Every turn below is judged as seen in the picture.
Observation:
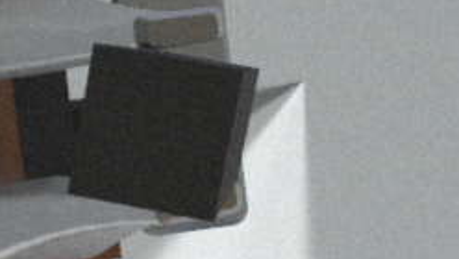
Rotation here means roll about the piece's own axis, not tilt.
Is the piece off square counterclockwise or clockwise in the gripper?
Clockwise
